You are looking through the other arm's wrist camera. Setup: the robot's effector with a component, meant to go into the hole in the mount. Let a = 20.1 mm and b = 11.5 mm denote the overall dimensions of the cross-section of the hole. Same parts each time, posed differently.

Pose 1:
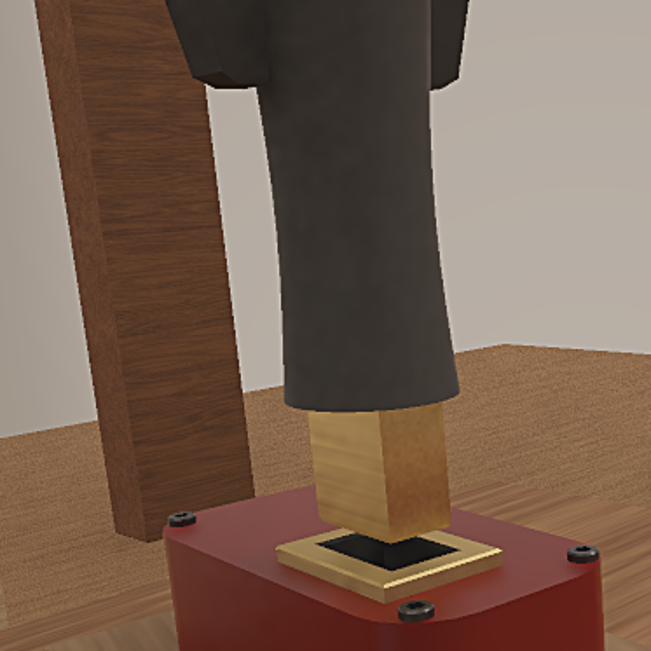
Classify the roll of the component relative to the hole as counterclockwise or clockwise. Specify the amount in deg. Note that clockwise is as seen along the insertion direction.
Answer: 0.0 deg

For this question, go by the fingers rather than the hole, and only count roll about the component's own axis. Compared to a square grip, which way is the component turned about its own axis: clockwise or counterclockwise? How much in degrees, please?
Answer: 0.0 deg

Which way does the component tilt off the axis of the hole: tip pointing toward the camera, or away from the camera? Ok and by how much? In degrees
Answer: 0.0 deg

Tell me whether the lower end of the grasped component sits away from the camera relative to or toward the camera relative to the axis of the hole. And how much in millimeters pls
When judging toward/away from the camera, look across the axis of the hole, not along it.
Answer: 0.0 mm
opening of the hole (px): [386, 546]
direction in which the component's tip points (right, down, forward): [0.05, 0.97, 0.24]

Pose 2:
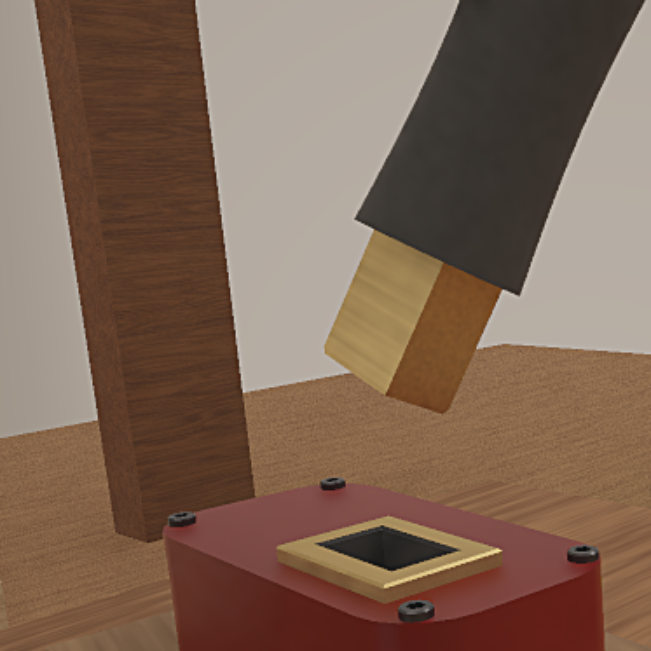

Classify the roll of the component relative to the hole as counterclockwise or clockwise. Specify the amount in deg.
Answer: clockwise, 3.0 deg

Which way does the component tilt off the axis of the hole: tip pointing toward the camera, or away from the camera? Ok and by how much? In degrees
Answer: toward, 0.2 deg

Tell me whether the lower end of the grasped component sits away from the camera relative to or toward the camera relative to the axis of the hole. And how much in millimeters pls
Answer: toward, 2.5 mm
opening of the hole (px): [386, 546]
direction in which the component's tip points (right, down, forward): [-0.42, 0.90, 0.13]

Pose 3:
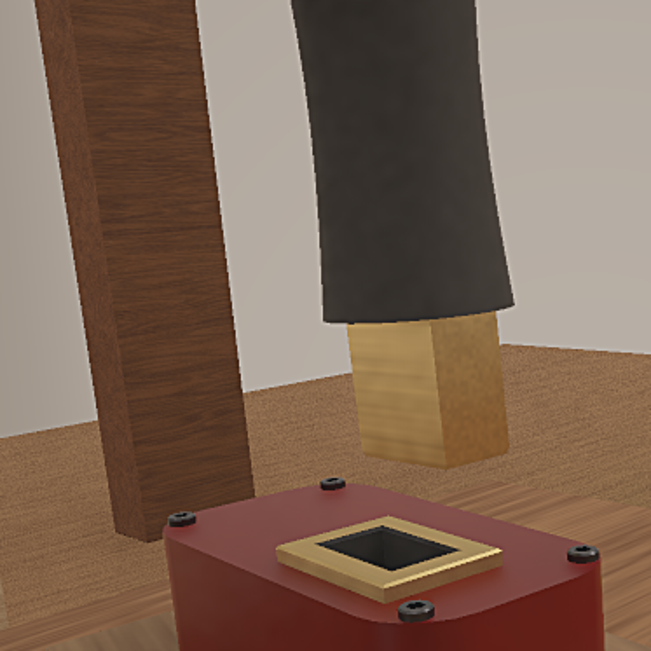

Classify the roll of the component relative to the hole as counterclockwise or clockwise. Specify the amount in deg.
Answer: counterclockwise, 0.8 deg

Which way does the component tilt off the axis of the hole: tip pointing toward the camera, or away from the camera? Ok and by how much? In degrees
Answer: toward, 1.2 deg

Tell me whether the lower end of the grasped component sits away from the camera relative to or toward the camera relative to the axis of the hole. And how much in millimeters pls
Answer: toward, 13.4 mm
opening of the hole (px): [386, 546]
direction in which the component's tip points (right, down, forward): [0.08, 0.97, 0.23]

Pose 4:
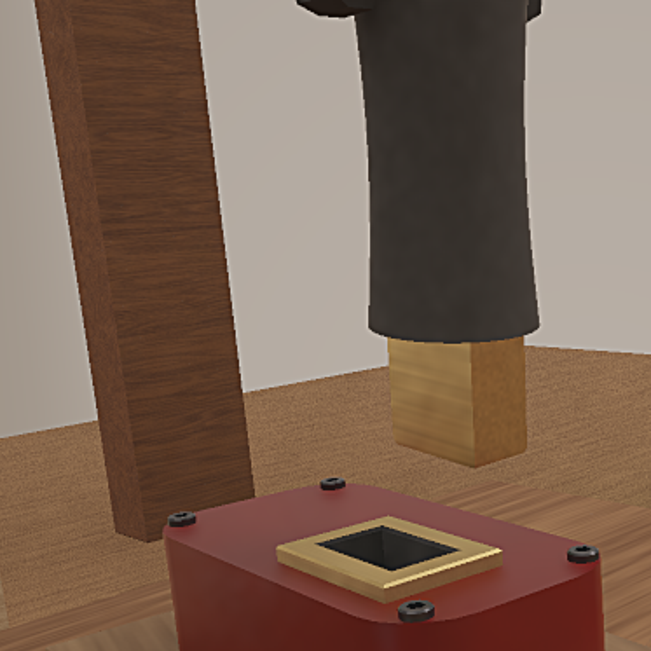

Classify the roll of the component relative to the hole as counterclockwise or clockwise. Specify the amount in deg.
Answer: counterclockwise, 3.4 deg

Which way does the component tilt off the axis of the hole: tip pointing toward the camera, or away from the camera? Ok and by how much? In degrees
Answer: away, 5.3 deg

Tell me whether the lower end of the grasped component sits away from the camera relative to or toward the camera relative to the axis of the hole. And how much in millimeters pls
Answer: away, 8.0 mm
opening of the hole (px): [386, 546]
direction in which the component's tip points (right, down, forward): [0.01, 0.95, 0.32]

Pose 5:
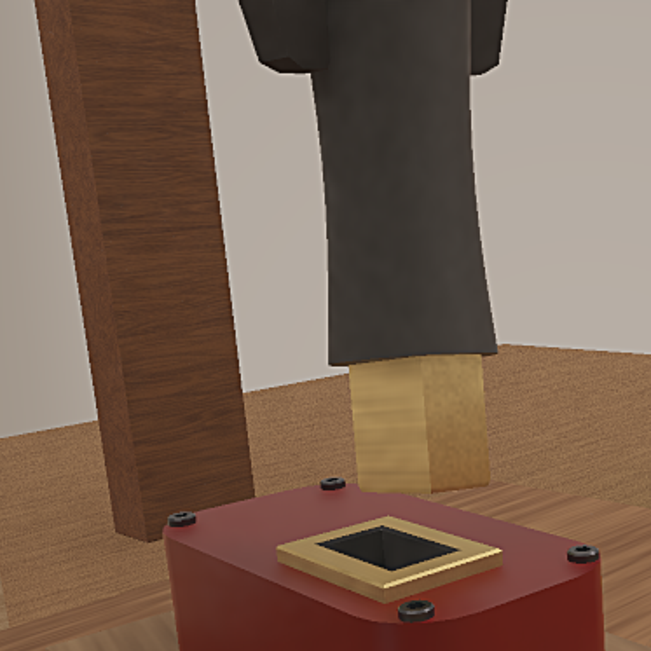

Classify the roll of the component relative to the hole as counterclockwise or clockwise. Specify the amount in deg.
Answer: 0.0 deg

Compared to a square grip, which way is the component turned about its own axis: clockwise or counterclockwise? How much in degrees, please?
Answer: counterclockwise, 0.5 deg

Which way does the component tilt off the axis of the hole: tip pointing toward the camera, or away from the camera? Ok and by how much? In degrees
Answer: toward, 10.4 deg

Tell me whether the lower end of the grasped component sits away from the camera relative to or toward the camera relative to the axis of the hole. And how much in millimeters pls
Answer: away, 1.6 mm
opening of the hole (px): [386, 546]
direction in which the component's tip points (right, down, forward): [0.07, 1.00, 0.06]
